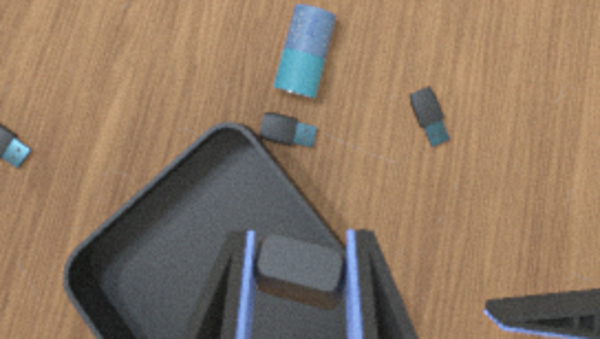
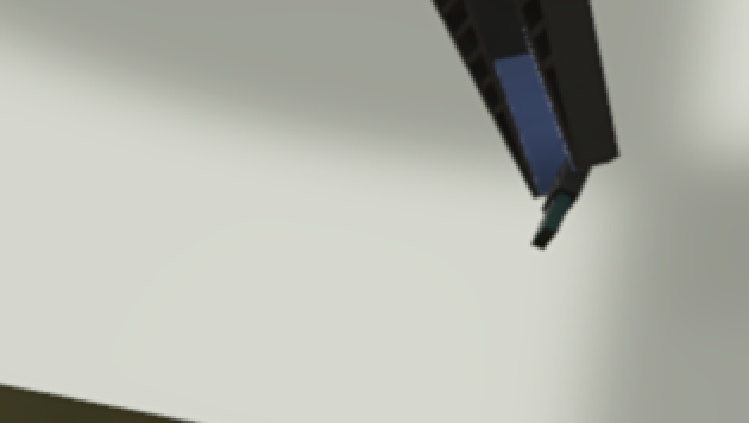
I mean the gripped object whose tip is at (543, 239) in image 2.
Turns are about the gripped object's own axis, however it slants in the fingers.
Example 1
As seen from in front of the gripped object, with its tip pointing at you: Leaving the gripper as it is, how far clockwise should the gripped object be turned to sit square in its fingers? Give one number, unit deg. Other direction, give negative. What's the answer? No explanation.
14
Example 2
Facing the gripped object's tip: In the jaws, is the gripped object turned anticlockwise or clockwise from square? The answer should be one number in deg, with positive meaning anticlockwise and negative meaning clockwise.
14
